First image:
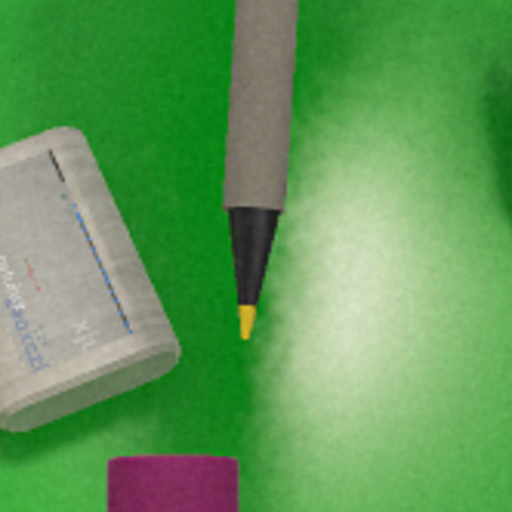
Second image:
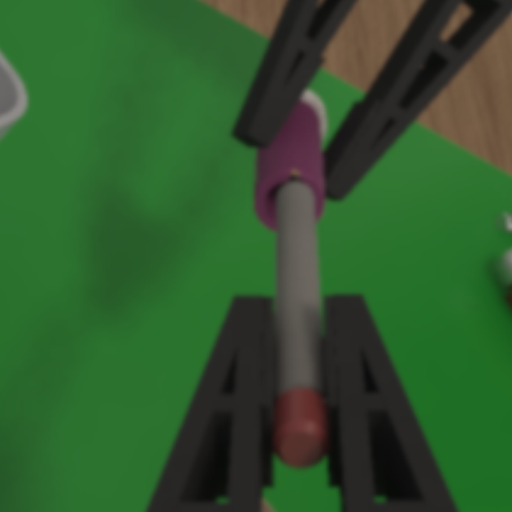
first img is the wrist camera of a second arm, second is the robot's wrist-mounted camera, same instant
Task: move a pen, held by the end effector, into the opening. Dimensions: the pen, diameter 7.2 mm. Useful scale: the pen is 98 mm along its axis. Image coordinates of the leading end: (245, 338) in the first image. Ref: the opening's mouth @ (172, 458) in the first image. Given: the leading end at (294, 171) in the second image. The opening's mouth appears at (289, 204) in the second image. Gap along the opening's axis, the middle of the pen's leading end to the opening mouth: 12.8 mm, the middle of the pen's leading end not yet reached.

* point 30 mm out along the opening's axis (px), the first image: (172, 213)
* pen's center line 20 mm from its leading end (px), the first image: (256, 164)
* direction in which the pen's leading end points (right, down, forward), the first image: [-0.07, 0.99, -0.10]
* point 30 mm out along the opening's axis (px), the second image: (289, 279)
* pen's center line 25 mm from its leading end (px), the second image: (295, 220)
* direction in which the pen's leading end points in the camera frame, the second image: [0.01, -0.25, 0.97]
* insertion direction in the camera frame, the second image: [0.01, -0.36, 0.93]
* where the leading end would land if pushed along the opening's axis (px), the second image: (294, 144)
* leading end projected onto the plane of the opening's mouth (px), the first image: (246, 452)
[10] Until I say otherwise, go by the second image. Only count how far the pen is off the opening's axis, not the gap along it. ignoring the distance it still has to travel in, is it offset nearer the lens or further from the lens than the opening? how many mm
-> nearer the lens, 15 mm
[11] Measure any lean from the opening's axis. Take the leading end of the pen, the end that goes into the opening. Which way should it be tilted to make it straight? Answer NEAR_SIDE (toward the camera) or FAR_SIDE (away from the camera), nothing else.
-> NEAR_SIDE
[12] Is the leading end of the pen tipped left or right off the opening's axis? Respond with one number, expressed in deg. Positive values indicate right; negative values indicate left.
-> -0.2
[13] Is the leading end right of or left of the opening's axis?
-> right
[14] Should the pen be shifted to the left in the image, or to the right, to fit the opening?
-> It should be shifted to the left.
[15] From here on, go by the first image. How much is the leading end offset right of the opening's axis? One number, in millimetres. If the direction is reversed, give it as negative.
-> +9
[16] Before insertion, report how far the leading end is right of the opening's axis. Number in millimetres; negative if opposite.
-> +9
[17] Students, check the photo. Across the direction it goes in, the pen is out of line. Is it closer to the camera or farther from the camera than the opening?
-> Closer
